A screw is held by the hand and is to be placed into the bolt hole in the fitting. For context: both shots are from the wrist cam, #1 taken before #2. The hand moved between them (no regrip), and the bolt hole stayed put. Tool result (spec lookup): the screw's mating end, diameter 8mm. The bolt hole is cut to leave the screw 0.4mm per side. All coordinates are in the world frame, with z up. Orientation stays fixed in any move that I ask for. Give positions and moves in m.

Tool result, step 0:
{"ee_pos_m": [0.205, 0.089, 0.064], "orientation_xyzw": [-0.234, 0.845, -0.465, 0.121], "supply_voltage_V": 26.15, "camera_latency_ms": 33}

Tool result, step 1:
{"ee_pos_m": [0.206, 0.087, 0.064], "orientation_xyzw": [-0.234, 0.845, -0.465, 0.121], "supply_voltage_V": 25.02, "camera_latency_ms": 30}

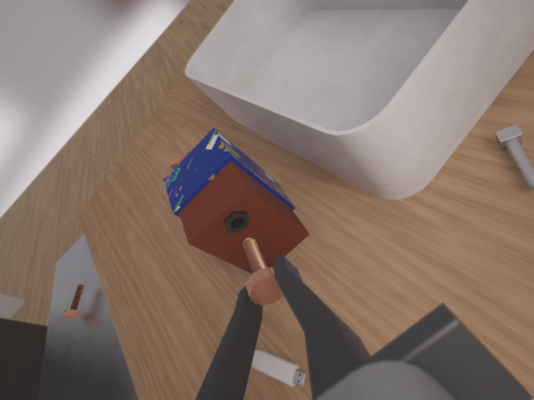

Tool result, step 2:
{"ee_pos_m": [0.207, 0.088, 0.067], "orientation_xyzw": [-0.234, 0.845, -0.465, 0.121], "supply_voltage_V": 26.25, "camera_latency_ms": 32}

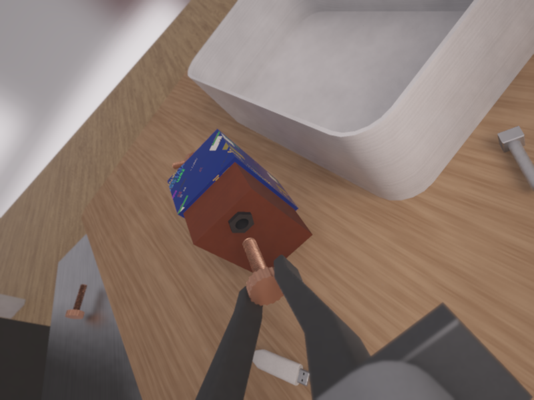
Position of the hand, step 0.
[0.205, 0.089, 0.064]
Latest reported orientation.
[-0.234, 0.845, -0.465, 0.121]
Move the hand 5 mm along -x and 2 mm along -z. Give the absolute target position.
[0.202, 0.088, 0.065]
